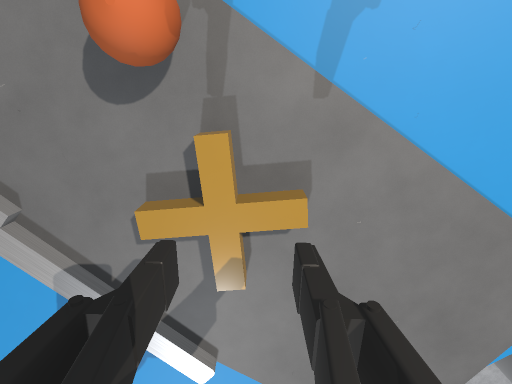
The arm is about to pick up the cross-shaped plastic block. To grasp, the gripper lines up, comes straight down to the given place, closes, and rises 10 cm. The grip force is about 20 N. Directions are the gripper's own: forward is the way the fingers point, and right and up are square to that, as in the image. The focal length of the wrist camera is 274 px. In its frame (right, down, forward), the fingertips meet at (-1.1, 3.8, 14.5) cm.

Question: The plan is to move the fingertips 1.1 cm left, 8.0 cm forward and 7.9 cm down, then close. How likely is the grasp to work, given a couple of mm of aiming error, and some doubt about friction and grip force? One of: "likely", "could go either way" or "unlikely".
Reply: could go either way

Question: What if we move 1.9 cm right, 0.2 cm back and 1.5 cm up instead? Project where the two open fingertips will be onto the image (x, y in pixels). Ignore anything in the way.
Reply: (211, 239) and (332, 241)

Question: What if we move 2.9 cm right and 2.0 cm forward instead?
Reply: (236, 245) and (338, 247)

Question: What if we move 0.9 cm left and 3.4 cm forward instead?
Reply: (178, 233) and (272, 235)

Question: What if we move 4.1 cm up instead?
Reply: (172, 189) and (298, 191)
